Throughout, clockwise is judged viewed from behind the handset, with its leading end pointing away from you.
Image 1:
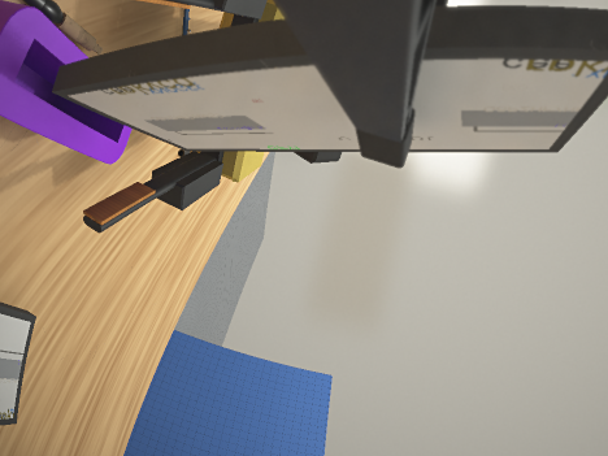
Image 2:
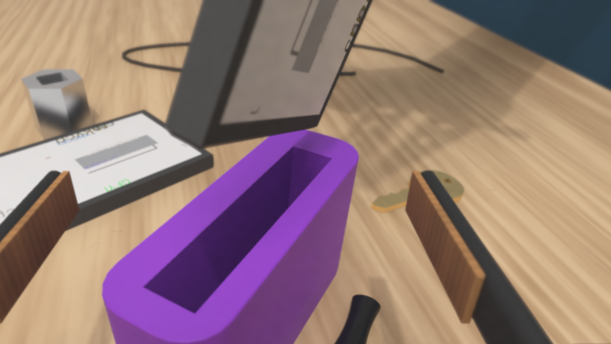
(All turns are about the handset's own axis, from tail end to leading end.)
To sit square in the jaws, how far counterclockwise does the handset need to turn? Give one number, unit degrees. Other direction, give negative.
-11
